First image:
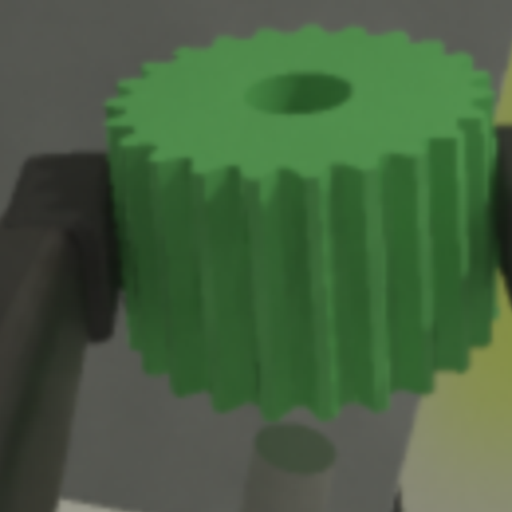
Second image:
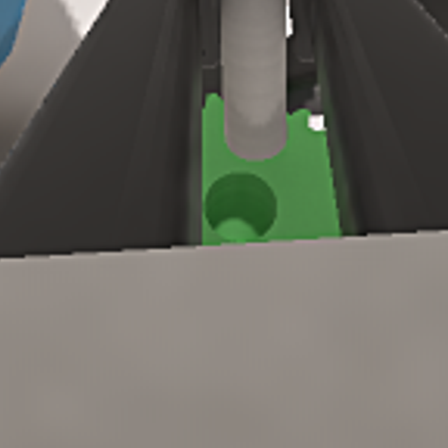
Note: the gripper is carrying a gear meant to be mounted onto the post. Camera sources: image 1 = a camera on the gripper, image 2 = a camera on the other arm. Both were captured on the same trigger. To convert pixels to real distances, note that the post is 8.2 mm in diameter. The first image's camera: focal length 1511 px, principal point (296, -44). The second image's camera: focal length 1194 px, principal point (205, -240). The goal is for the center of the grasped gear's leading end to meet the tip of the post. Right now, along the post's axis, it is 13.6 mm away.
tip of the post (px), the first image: (295, 447)
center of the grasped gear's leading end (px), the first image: (312, 312)
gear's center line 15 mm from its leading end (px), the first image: (303, 169)
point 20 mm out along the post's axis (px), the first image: (335, 265)
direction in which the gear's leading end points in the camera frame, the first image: [0.06, 0.95, 0.30]
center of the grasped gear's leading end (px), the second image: (240, 206)
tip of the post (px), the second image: (256, 136)
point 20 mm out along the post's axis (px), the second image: (258, 240)
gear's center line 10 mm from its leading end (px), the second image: (239, 239)
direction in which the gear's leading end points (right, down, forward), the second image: [0.00, -0.73, -0.68]
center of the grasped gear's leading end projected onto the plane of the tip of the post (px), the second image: (238, 134)
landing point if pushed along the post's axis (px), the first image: (286, 432)
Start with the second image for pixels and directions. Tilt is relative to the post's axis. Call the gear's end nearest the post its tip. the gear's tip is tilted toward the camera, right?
yes
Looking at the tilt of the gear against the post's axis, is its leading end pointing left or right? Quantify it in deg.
2 degrees right
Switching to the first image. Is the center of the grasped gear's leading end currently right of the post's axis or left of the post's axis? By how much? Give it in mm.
1.2 mm left
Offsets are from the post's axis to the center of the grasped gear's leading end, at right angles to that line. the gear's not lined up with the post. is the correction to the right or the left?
to the right
